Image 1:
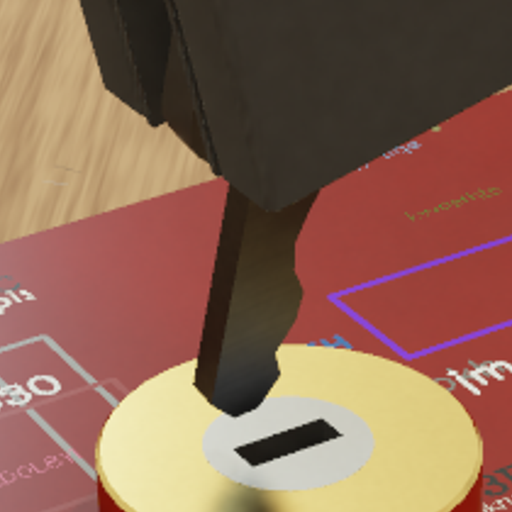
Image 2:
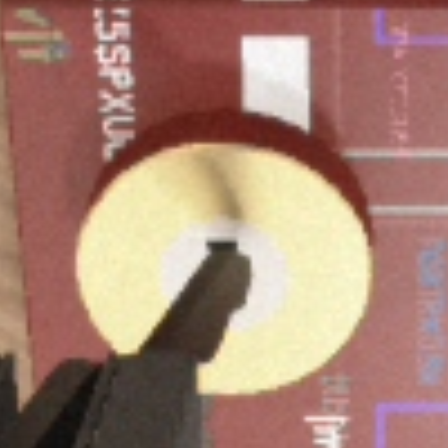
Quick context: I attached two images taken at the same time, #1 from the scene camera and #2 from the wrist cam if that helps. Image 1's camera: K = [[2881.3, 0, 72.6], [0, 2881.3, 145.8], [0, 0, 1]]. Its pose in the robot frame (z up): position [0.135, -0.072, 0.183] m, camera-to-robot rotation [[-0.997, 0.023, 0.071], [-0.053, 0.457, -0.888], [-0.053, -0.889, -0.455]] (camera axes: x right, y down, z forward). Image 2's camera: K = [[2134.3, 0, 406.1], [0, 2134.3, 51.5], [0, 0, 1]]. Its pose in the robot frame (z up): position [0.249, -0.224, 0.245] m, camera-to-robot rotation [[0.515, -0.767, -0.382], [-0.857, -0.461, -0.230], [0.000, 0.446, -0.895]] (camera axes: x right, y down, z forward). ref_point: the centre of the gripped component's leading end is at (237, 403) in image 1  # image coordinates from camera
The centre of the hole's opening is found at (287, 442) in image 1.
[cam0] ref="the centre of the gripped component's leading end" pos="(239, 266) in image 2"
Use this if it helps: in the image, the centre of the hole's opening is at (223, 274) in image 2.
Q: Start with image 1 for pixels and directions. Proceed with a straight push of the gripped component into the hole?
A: Not yet. Tilt the gripped component's rear end 9° left and 15° to the far side, pivoting on its tip. Roll it 6° clockwise, as seen from its rear end. Move the gripped component 4.0 mm right. Then guide it straight in.
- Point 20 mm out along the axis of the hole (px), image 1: (283, 227)
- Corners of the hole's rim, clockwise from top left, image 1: (232, 449), (322, 418), (343, 436), (252, 468)
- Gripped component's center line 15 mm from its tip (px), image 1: (262, 271)
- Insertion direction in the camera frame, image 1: [0.05, 0.89, 0.45]
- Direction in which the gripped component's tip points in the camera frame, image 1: [-0.09, 0.74, 0.67]
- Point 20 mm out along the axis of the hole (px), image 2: (207, 384)
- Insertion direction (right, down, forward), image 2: [0.00, -0.45, 0.90]
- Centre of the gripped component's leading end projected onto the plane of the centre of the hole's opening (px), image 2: (242, 246)
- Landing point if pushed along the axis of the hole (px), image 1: (238, 443)
